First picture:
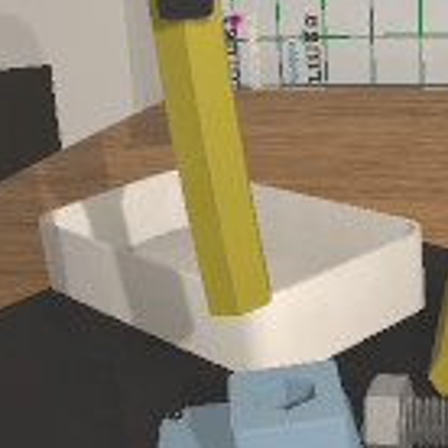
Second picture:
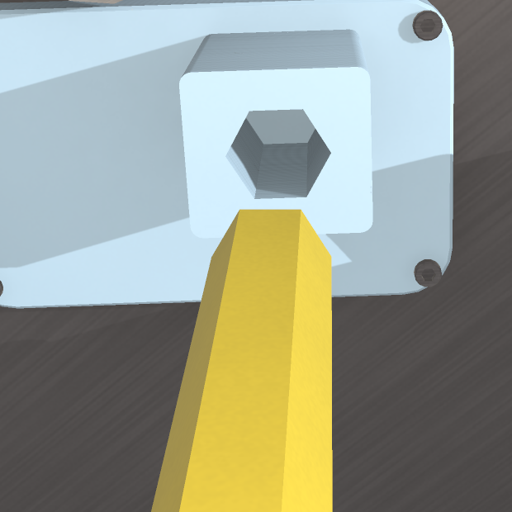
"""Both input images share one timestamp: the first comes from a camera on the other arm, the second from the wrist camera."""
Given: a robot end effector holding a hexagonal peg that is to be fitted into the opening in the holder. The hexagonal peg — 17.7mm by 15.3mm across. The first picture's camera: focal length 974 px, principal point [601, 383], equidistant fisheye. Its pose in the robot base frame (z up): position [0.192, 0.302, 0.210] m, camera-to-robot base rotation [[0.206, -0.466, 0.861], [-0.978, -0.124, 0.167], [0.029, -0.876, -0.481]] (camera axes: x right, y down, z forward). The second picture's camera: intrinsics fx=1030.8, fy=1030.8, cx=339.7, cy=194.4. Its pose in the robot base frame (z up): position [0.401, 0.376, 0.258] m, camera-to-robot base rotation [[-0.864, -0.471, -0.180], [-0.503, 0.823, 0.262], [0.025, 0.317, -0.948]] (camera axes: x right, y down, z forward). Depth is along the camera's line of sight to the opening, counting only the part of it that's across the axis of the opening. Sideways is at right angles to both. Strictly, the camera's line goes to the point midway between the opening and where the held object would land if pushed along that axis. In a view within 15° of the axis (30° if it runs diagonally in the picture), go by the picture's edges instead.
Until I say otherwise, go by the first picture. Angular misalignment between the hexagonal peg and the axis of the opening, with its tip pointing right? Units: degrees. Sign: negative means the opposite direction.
4

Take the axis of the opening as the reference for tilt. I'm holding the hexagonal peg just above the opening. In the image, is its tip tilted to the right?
Yes

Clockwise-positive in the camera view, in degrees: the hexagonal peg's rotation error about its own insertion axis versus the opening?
2°
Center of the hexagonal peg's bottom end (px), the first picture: [240, 302]
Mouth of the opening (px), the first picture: [285, 393]
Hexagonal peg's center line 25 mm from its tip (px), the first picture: [220, 206]
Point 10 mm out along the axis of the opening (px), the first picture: [280, 359]
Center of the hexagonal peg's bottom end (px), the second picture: [271, 256]
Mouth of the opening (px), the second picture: [278, 154]
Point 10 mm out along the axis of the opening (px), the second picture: [276, 172]
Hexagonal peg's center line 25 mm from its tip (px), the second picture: [261, 346]
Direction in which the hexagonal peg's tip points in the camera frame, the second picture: [-0.01, -0.39, 0.92]
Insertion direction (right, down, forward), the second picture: [-0.03, -0.32, 0.95]
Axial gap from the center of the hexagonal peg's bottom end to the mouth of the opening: 26.6 mm
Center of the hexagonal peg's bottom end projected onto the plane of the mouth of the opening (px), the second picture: [277, 198]
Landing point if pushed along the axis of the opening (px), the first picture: [255, 396]
